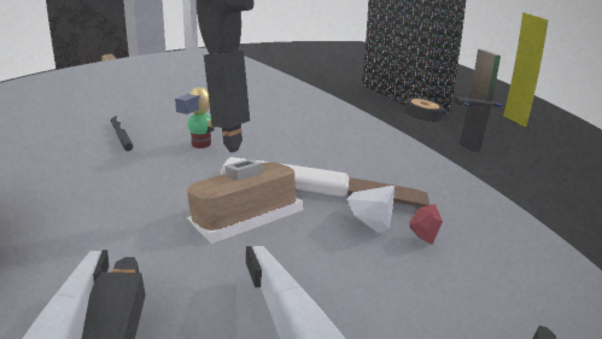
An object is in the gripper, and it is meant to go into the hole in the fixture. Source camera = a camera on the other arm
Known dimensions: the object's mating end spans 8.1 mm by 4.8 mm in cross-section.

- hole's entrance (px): (243, 164)
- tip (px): (233, 151)
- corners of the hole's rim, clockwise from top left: (231, 165), (247, 160), (254, 163), (238, 167)
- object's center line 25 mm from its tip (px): (228, 98)
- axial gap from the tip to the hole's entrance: 7.2 mm
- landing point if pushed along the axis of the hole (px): (235, 166)

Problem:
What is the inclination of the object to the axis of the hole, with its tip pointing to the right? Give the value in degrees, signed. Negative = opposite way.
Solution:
-1.3

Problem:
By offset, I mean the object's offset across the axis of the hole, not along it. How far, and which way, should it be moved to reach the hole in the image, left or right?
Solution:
3.6 mm right

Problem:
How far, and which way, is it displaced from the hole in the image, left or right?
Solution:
3.6 mm left

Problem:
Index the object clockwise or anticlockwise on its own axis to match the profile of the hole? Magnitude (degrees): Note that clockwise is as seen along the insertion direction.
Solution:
Can't tell exactly from this view: somewhere between 26.0° clockwise and 6.0° anticlockwise. A closer look or another angle would help.
